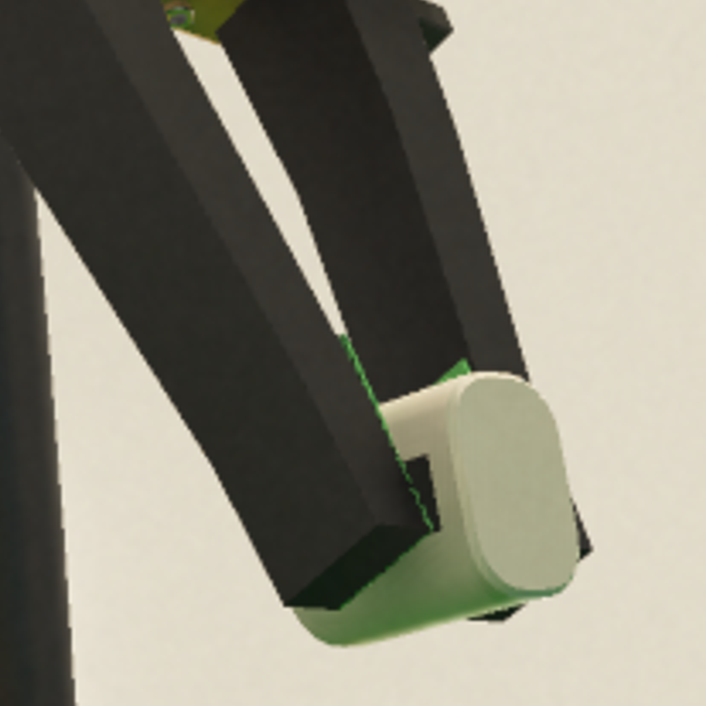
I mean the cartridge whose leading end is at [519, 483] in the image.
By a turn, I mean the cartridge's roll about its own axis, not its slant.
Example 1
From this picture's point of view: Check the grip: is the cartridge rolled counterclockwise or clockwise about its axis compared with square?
Counterclockwise
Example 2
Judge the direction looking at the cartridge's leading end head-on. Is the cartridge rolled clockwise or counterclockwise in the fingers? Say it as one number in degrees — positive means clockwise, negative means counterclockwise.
-5
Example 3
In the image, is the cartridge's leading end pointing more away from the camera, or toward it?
Toward
